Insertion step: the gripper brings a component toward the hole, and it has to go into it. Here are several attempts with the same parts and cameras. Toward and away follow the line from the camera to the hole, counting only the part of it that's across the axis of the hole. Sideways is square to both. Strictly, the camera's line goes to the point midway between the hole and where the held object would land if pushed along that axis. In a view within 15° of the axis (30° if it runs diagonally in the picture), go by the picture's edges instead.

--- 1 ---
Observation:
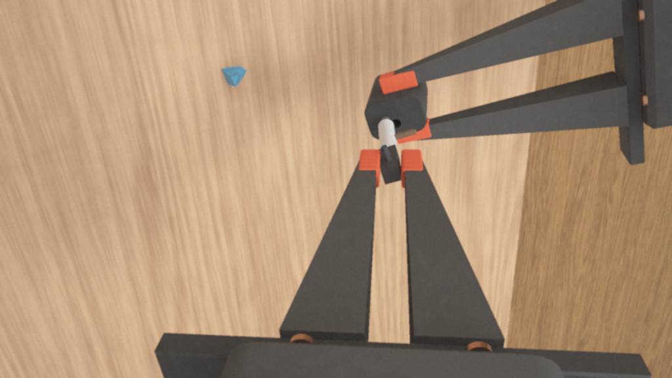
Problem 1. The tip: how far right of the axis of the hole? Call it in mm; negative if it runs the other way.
-5

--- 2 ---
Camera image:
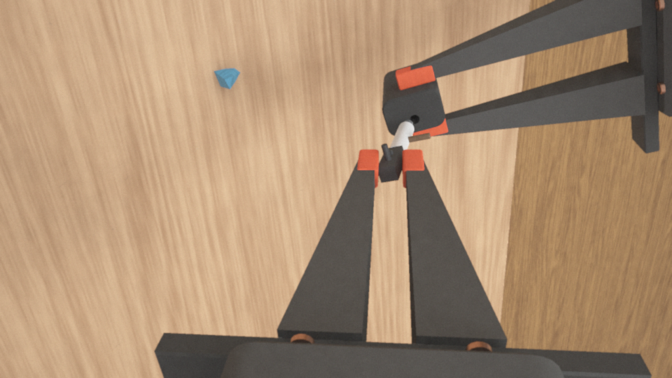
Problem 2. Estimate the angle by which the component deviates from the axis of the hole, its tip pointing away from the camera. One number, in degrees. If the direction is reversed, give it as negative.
2
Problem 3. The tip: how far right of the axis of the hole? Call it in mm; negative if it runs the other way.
-3

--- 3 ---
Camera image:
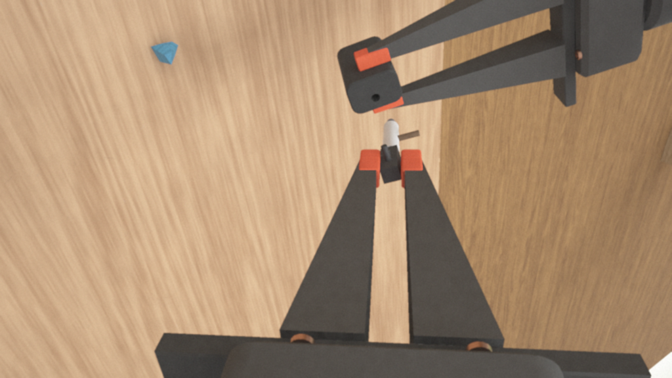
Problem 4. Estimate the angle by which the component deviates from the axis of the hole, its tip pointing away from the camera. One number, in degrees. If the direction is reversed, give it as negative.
12
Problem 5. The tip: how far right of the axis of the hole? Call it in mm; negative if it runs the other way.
3

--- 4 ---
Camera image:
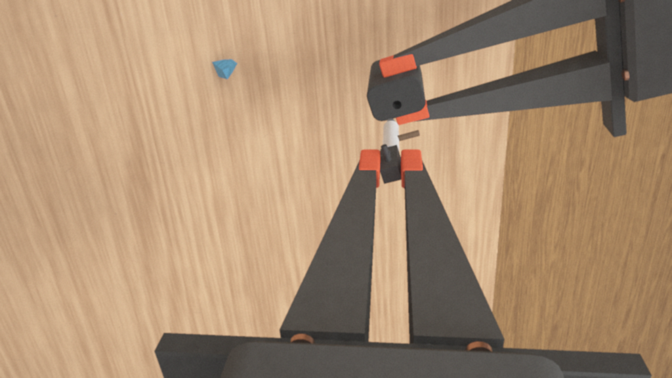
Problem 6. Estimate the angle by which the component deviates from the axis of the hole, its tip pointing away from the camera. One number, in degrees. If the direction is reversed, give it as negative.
0
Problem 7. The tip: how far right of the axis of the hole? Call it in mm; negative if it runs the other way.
-3

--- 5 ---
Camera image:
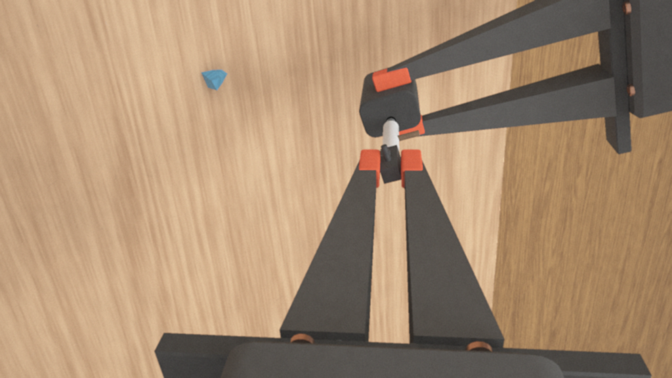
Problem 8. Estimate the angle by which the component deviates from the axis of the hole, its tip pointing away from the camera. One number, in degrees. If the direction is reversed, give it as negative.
0
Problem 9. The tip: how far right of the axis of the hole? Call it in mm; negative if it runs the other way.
0

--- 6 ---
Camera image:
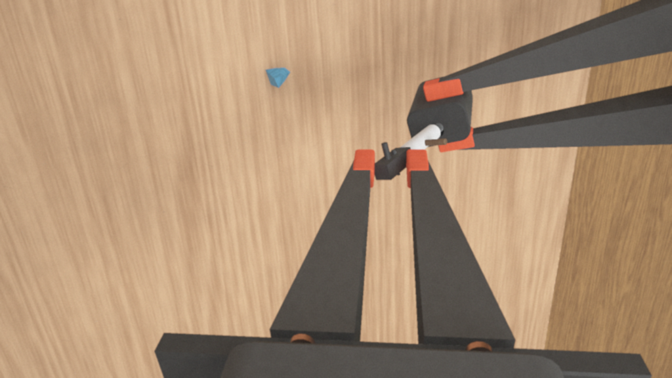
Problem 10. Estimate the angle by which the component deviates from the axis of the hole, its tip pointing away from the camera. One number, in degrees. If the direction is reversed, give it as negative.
-3

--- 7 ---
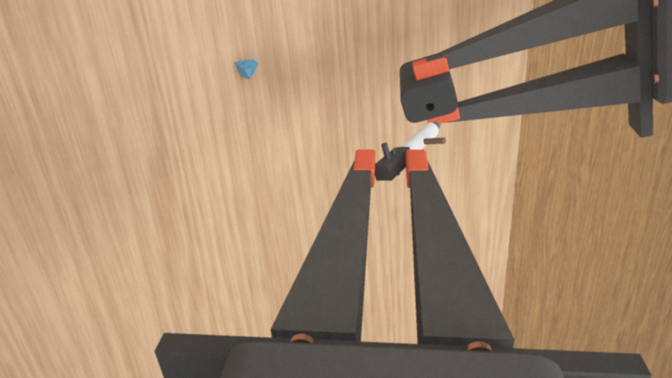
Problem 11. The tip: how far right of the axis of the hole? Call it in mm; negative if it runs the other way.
2

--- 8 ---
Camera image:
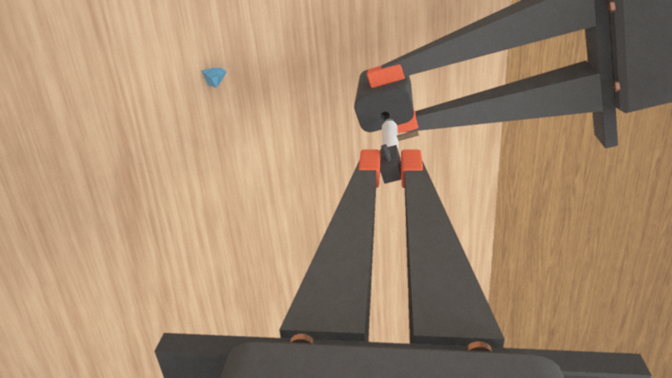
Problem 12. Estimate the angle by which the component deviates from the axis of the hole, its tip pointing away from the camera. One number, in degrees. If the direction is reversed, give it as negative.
0
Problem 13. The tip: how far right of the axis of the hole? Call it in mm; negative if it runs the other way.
2
